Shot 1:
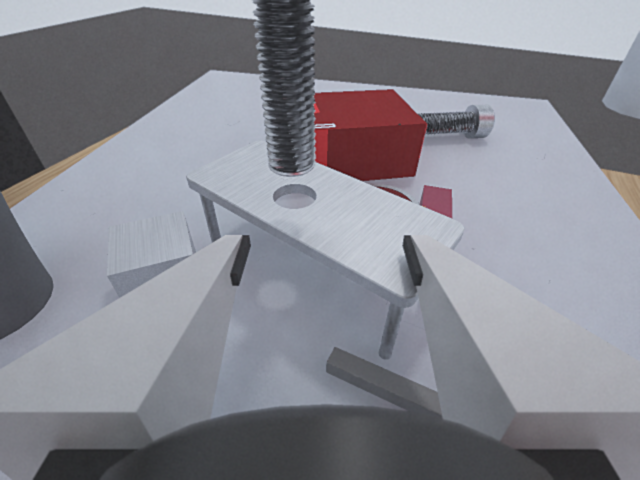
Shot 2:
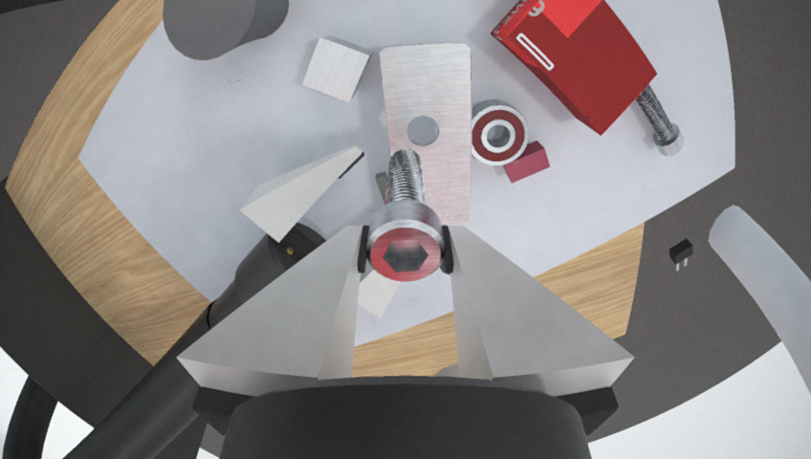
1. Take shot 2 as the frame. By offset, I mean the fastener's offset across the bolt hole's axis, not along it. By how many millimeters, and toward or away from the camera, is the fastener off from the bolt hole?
8.6 mm away from the camera.
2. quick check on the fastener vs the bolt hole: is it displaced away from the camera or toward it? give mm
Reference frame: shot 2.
away from the camera, 8.6 mm
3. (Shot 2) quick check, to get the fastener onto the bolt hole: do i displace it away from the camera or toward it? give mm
toward the camera, 8.6 mm
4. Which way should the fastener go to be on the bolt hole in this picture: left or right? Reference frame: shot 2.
right
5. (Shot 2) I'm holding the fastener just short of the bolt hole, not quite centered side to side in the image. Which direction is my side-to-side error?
Leftward.
